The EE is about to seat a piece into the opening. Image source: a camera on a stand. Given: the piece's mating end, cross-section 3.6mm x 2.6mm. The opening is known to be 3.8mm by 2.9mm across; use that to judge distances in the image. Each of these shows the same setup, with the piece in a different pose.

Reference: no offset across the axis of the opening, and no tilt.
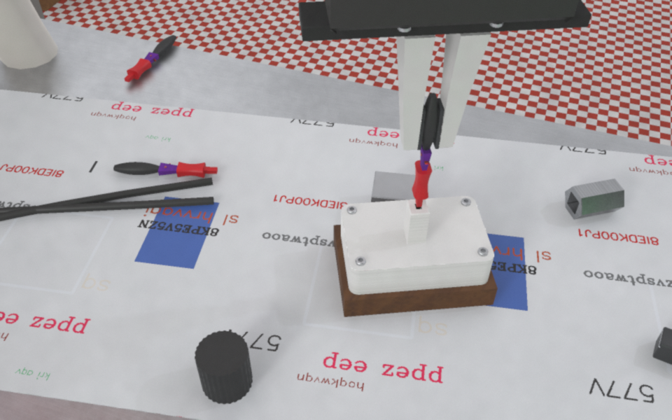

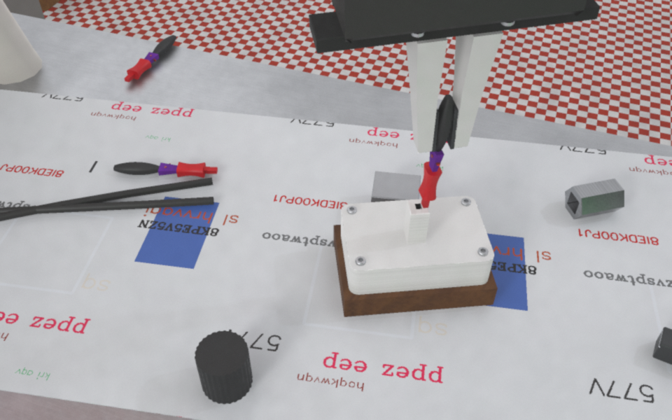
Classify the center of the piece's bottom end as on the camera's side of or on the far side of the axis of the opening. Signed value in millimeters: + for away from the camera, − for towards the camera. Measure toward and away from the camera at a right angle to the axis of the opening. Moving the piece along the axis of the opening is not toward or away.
0.9

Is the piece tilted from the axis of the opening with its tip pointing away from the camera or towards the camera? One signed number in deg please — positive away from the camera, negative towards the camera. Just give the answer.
-1

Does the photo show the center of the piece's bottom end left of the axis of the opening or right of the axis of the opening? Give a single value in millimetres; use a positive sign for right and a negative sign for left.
2.9

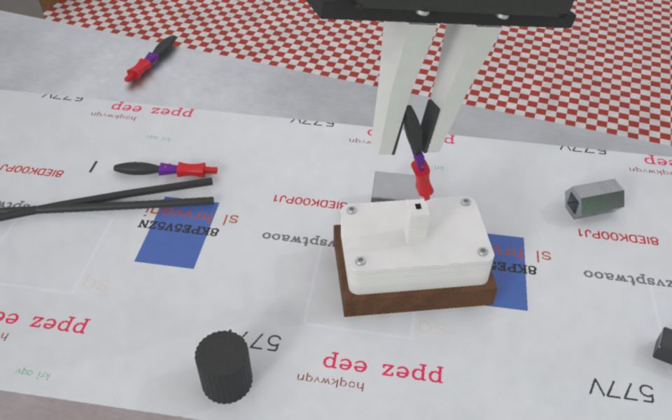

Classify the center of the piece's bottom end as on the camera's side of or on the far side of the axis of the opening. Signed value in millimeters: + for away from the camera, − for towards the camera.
-0.5

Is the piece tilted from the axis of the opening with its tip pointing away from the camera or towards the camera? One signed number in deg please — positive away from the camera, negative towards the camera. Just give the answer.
13

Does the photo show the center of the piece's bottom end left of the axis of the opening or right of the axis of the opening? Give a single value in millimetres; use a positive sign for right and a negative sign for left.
3.2

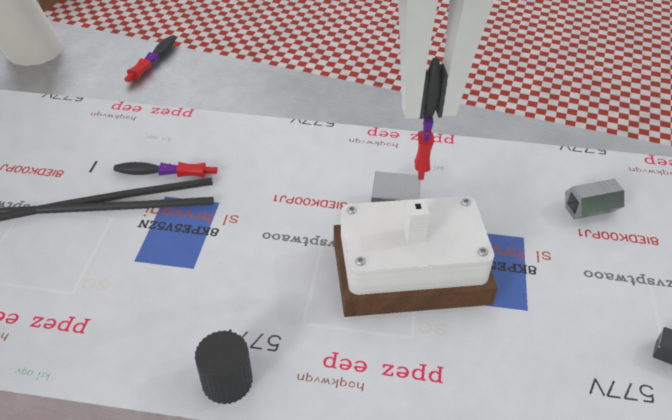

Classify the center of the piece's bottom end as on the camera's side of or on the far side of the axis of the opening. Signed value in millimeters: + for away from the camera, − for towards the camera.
2.4

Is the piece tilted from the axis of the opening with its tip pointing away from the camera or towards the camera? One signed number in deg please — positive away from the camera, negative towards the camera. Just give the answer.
0

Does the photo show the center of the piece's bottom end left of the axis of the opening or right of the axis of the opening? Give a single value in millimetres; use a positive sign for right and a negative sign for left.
-0.6

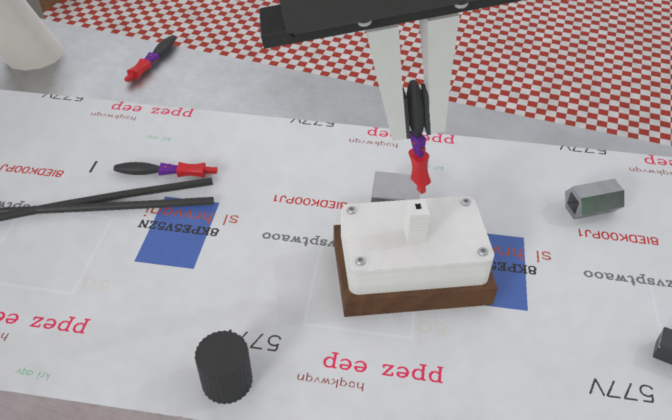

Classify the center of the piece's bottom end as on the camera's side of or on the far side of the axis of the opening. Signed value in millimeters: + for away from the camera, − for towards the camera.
-1.0

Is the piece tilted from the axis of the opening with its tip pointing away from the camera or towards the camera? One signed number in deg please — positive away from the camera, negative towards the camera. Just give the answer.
4

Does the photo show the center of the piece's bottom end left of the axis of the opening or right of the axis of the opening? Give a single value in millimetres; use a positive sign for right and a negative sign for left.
0.6

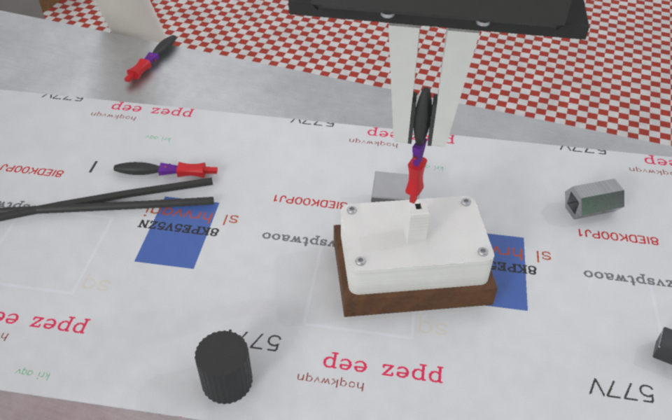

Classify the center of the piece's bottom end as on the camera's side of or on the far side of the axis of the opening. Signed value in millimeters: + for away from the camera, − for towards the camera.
-2.2

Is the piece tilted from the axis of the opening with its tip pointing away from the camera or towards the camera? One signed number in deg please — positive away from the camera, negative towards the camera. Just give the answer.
0

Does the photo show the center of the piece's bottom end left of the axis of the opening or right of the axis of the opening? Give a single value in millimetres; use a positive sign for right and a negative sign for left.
-2.8

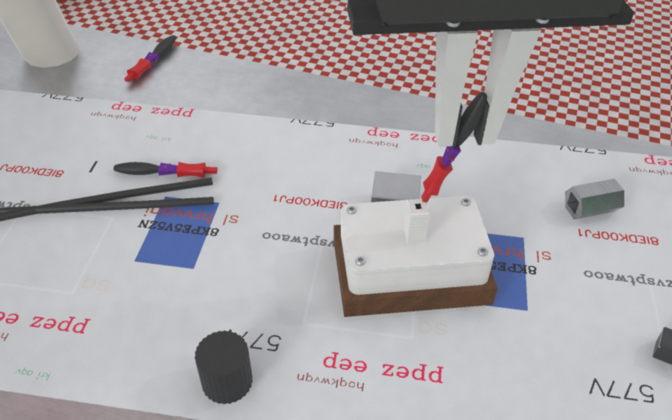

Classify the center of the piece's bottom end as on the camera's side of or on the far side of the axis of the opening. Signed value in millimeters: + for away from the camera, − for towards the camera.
3.7

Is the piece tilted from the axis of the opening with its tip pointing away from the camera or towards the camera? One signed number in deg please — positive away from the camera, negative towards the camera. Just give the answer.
-5

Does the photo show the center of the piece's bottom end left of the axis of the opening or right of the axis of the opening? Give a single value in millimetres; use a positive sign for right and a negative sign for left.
2.3

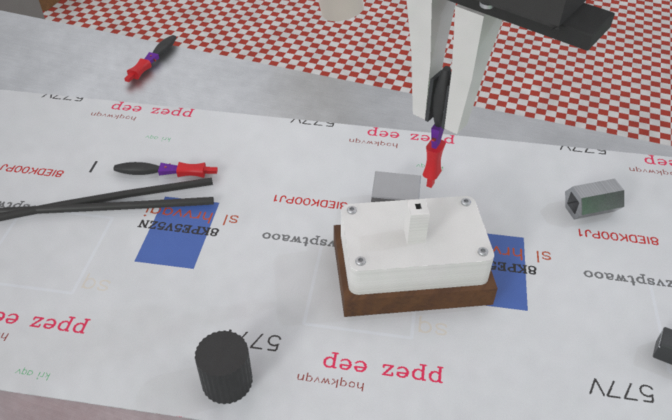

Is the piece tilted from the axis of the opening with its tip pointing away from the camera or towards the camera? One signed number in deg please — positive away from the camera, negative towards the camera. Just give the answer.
0

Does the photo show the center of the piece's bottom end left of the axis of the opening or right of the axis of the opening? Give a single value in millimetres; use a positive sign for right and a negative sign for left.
4.2
